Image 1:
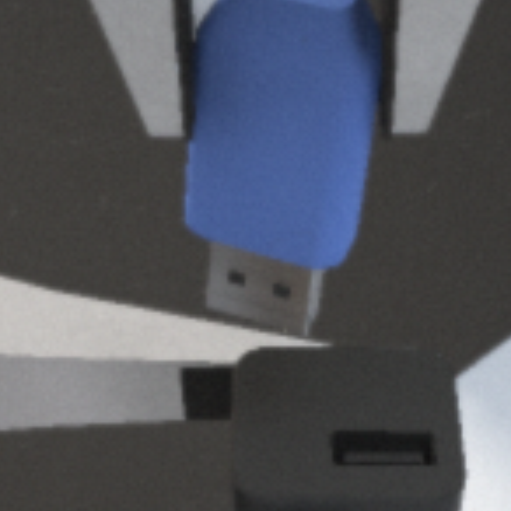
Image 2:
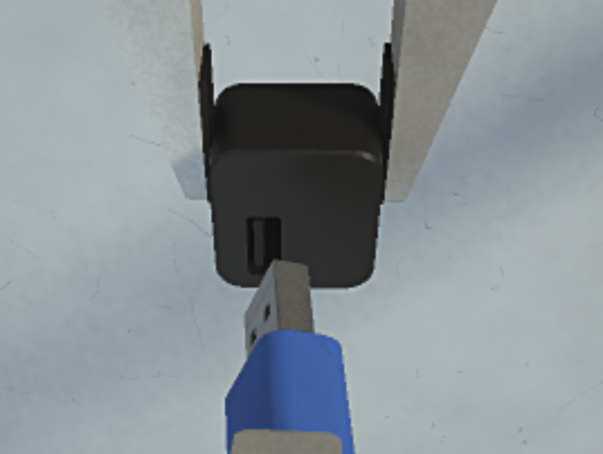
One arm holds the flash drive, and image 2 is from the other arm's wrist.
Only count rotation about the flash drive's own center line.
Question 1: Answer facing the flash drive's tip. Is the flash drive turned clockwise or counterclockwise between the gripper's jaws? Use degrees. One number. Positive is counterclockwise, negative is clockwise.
19
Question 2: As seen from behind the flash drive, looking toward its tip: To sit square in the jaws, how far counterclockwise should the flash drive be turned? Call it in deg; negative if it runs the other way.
19
